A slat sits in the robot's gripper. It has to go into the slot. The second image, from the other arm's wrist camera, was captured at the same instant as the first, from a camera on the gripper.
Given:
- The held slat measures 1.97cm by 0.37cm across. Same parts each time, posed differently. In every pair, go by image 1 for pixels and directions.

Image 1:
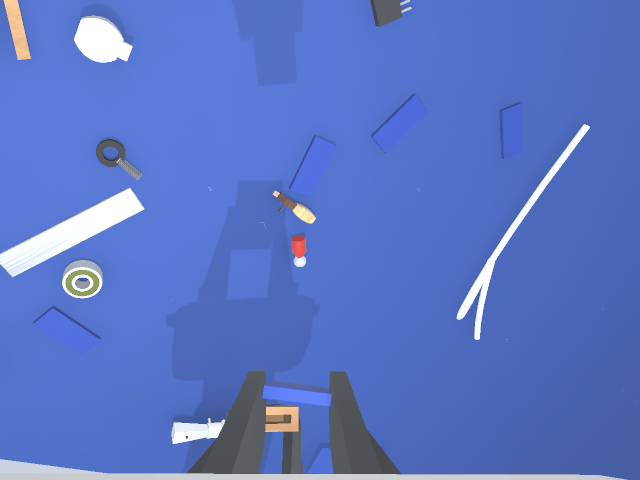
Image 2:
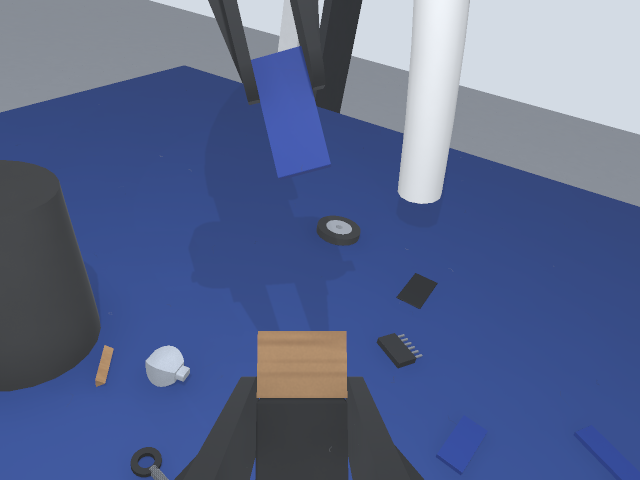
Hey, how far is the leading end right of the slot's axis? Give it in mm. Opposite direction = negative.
0.7
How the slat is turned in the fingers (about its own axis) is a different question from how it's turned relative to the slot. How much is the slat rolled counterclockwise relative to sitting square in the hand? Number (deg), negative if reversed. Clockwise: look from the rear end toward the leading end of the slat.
-7
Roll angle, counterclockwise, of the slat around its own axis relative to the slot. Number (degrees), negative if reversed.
-7
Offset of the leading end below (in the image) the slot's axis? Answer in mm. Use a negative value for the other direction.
-13.5
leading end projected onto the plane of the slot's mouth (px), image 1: [272, 389]
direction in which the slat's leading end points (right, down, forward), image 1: [-0.01, 0.24, 0.97]
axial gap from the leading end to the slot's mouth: 56.9 mm

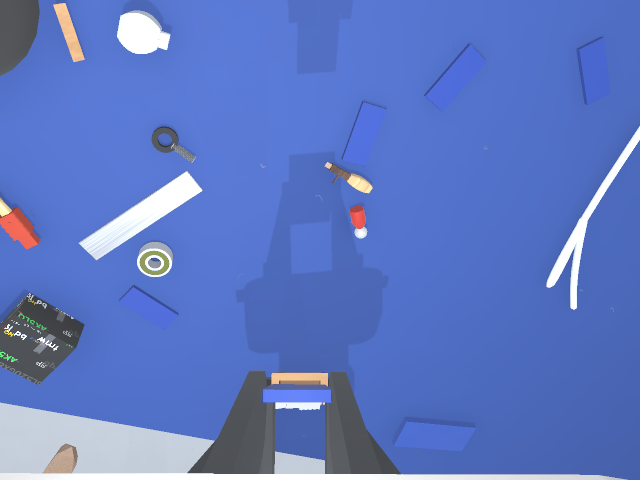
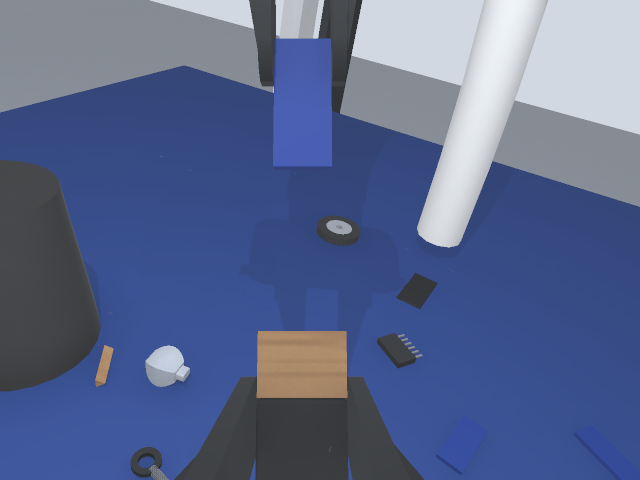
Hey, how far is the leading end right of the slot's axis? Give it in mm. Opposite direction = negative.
0.0
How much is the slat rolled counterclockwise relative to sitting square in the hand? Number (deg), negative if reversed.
0
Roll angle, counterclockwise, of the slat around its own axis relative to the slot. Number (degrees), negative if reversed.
0
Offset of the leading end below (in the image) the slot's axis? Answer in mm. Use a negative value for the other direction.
0.0
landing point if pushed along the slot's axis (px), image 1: [299, 384]
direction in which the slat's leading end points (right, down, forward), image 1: [-0.01, 0.24, 0.97]
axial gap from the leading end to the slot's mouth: 54.0 mm

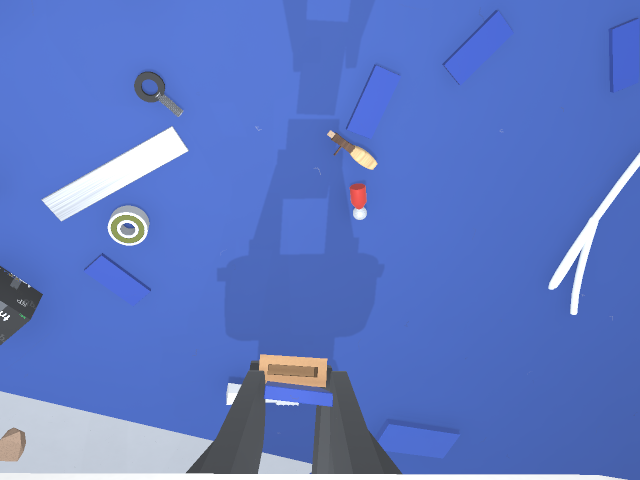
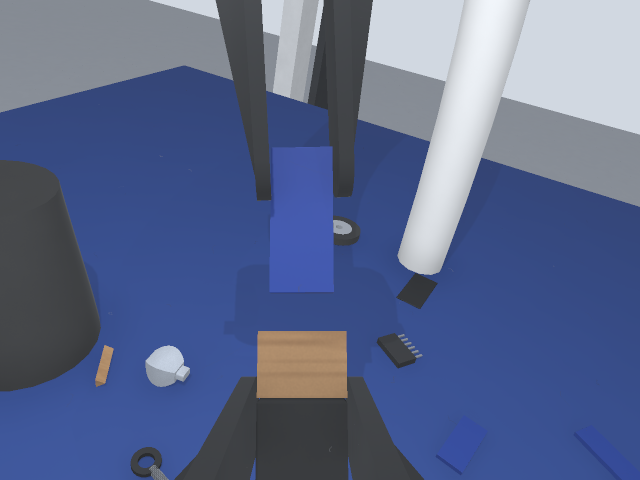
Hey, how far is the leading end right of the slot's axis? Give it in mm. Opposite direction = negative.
-0.5
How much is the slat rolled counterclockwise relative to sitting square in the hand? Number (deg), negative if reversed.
-6
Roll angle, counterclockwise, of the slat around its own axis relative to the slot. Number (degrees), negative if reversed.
-3
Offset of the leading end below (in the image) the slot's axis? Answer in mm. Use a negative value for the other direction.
6.6
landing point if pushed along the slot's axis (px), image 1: [291, 387]
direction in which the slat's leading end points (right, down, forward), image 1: [-0.07, 0.24, 0.97]
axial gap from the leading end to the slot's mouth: 11.6 mm

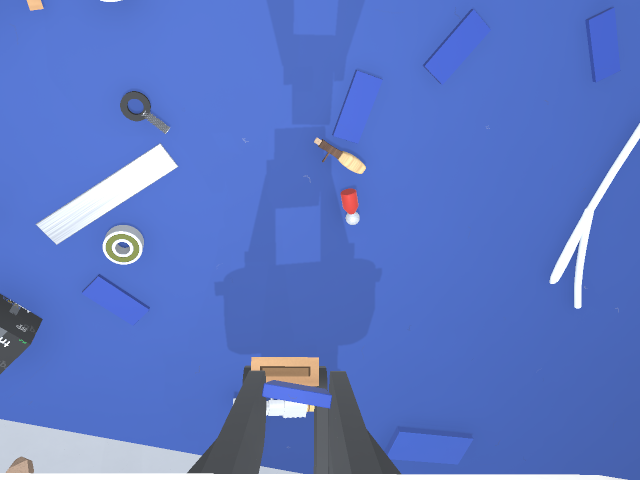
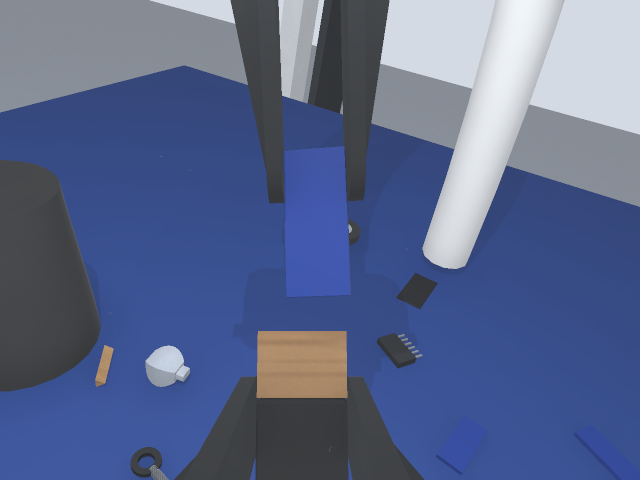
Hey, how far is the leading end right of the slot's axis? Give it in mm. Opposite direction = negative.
5.2
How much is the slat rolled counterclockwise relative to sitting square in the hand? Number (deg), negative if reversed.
-9
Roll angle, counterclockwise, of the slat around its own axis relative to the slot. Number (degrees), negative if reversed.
-9
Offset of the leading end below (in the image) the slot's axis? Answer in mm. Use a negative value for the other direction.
6.8
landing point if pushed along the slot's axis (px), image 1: [298, 389]
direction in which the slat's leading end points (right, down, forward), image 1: [-0.01, 0.24, 0.97]
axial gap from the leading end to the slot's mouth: 10.4 mm

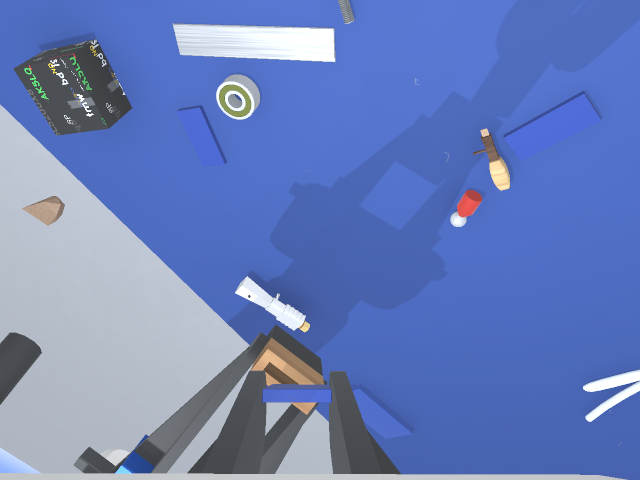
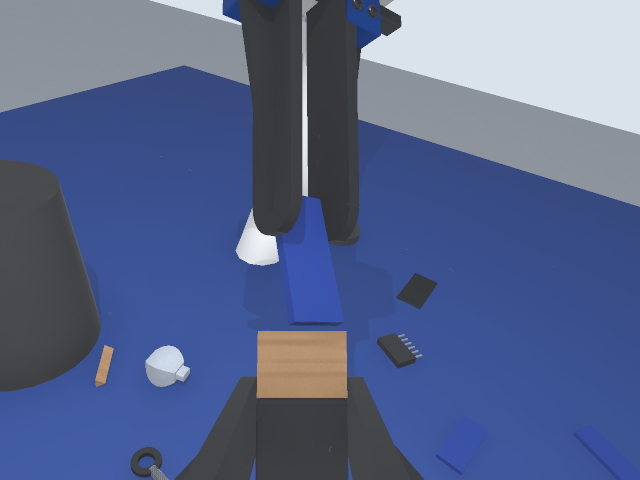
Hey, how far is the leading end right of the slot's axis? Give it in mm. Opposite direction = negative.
4.5
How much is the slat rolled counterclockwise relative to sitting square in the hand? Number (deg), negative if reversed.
0
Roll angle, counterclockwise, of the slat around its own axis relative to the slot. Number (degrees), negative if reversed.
37
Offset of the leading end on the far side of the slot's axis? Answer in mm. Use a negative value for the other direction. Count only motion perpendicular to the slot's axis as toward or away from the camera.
1.7
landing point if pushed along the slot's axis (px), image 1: [298, 387]
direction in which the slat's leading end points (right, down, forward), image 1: [-0.01, 0.24, 0.97]
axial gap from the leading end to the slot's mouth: 2.2 mm
